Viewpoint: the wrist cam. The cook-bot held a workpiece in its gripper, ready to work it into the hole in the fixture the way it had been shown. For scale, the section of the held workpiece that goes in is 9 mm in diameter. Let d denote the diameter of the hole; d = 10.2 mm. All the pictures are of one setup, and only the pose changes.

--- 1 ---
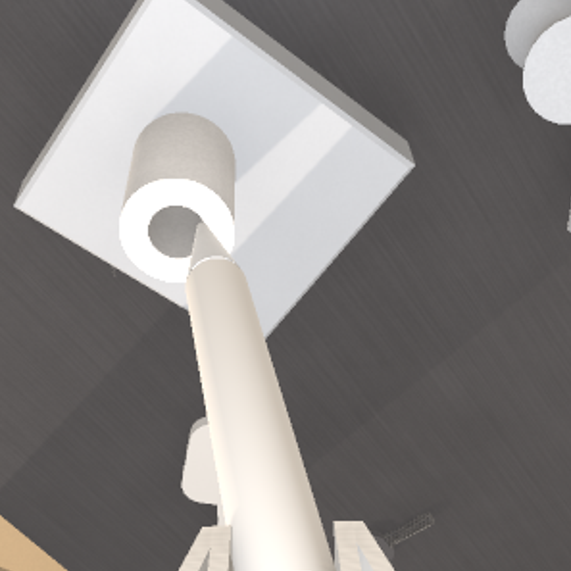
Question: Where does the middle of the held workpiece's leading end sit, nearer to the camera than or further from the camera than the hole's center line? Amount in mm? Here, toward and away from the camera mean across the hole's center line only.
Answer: 3 mm nearer
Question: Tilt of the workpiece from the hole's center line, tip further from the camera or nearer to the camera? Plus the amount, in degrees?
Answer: 8 deg further
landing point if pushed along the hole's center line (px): (202, 221)
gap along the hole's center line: 2 mm

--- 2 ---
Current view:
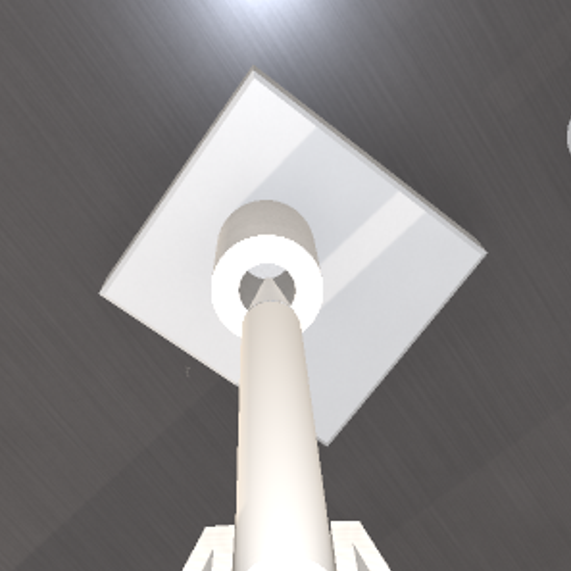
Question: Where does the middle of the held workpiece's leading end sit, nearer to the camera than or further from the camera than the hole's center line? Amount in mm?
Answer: 2 mm nearer
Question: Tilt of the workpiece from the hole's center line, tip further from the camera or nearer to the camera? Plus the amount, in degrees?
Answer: 0 deg
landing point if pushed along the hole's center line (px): (268, 282)
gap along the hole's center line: 0 mm

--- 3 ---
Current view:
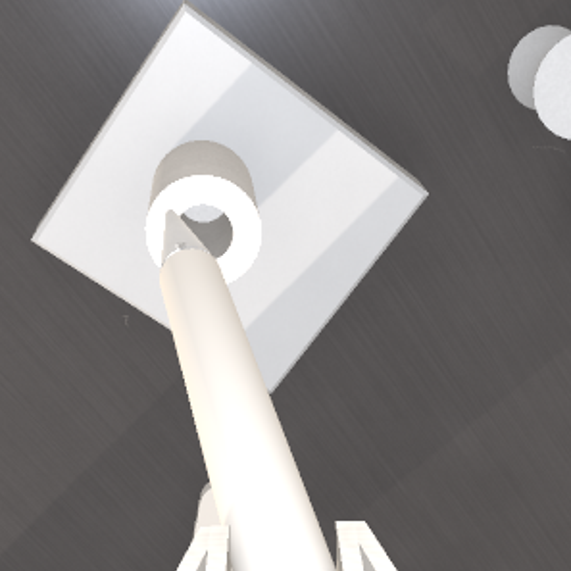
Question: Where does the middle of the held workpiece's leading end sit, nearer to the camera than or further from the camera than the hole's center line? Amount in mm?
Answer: 4 mm nearer
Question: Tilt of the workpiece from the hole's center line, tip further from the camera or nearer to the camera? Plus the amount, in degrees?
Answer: 5 deg nearer
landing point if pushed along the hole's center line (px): (171, 211)
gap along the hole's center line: 2 mm

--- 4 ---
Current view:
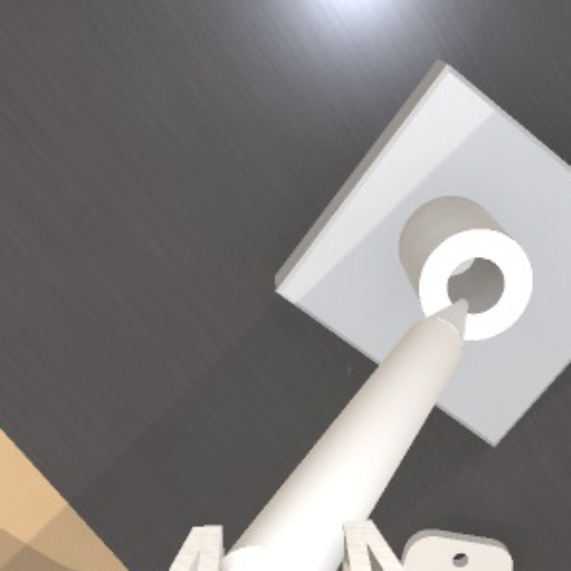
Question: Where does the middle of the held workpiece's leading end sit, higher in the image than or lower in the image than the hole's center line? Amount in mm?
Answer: 3 mm lower
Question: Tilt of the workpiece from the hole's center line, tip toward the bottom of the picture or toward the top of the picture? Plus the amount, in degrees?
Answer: 1 deg down
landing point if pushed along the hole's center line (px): (461, 301)
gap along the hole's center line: 2 mm

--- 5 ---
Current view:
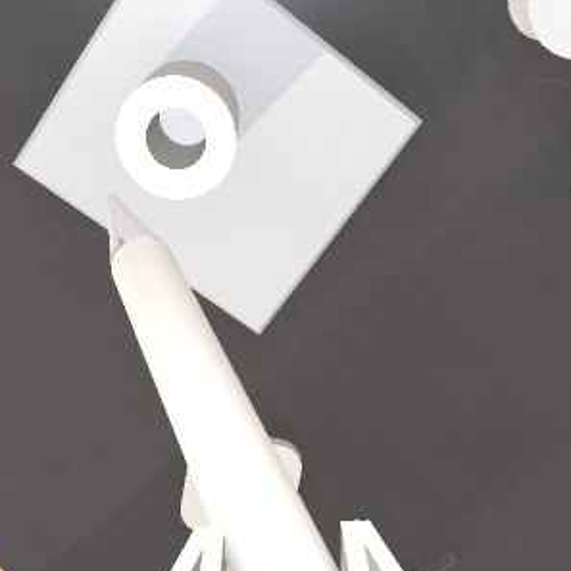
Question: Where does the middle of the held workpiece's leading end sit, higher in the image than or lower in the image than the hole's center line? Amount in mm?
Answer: 9 mm lower
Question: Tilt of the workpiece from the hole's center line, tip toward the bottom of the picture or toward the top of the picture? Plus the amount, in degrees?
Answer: 10 deg up
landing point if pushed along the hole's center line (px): (117, 191)
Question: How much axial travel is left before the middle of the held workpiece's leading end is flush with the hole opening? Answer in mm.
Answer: Hard to tell when looking along the axis: about 0 to 15 mm. A look from the side would help.

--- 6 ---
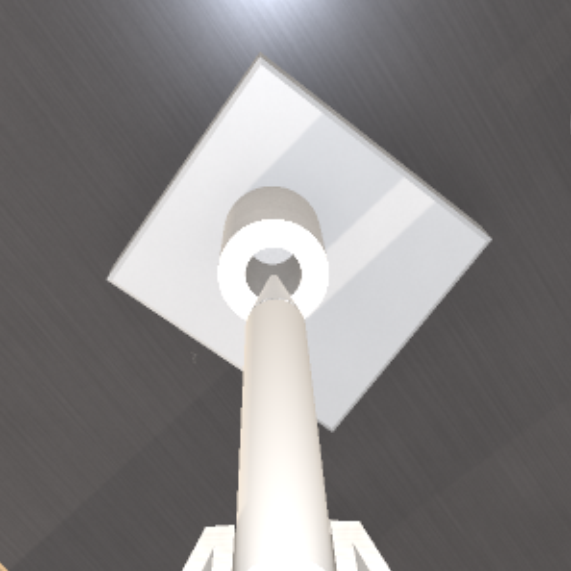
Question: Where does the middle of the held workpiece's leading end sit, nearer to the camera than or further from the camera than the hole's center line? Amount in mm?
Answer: 0 mm
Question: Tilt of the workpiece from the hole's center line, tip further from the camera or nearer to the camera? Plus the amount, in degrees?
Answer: 0 deg
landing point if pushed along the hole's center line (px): (273, 274)
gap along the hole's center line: 3 mm

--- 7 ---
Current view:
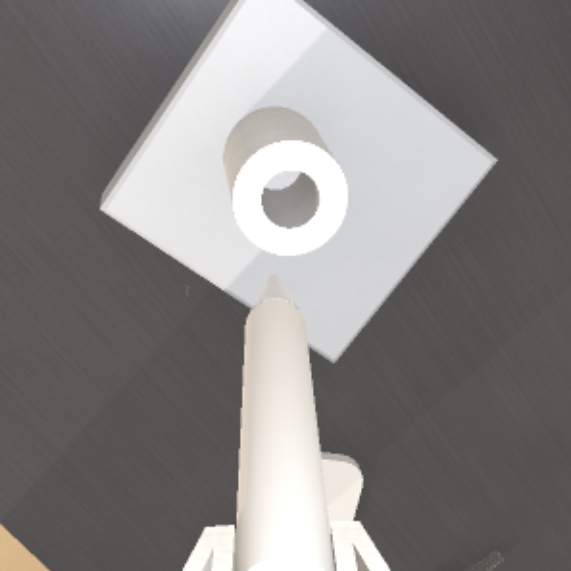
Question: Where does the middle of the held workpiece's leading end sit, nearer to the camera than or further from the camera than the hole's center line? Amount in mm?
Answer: 12 mm further
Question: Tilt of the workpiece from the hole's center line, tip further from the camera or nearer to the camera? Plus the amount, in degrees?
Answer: 5 deg further
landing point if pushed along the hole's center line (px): (272, 276)
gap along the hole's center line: 2 mm

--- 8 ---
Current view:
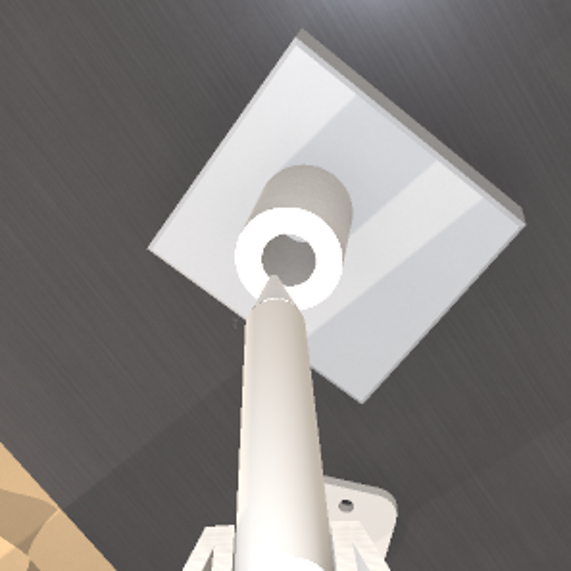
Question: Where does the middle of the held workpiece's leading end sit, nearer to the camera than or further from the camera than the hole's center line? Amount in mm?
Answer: 1 mm further
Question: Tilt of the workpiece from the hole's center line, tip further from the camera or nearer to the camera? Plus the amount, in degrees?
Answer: 7 deg further
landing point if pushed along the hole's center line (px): (280, 261)
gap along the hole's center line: 10 mm
